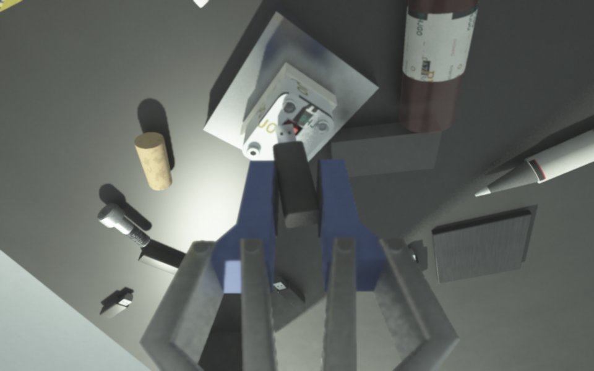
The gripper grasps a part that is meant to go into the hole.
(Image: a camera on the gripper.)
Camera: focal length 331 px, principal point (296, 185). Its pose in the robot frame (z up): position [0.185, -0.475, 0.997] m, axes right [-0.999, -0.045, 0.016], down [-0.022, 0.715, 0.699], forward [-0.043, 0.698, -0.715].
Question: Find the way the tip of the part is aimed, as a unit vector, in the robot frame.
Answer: [0.16, -0.14, -0.98]

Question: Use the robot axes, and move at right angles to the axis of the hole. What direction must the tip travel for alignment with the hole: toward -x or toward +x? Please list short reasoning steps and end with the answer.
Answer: Move to the right ≈ 3.2 mm, along [-1.00, -0.02, 0.00]
Move away from the viewer ≈ 0.1 mm, along [-0.02, 1.00, 0.00]
x: 3.2 × -1.0 + 0.1 × -0.02 = -3.2 mm
Final answer: -x

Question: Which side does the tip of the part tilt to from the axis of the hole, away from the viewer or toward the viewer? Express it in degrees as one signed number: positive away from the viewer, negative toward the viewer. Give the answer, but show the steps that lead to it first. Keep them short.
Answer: If it were straight, the part would be seen about 35° from end-on
It's seen about 44° from end-on
Its rear end leans 44 - 35 = 9° away from the viewer, so its tip points toward the viewer
Final answer: -9

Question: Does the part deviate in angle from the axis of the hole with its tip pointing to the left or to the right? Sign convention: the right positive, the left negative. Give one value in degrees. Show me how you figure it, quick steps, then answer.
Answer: Tip at (283, 130)
30 mm back along its center line: (294, 181)
If it were straight, that would be at (282, 175)
The difference has a component of 12.1 px to the right
At about 2.52 px/mm, that's 12.1 / 2.52 = 4.8 mm
Its rear end leans asin(4.8 / 30) = 9° that way, so its tip points to the left
Final answer: -9

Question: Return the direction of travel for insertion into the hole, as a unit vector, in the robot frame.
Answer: [0.00, 0.00, -1.00]

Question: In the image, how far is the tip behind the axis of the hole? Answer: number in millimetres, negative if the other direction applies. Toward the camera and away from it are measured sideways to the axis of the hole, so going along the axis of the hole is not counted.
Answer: -0.1

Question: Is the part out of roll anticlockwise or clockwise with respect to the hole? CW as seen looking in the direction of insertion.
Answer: anticlockwise

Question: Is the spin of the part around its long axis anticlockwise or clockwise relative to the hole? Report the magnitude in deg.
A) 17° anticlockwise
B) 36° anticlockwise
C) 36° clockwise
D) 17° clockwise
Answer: B

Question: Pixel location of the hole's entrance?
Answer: (290, 129)

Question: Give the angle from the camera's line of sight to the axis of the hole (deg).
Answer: 35°

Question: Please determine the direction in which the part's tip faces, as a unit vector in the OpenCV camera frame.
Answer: [-0.17, -0.79, 0.59]

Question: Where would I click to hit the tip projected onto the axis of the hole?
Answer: (290, 130)

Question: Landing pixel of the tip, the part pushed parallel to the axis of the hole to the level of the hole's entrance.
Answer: (283, 129)
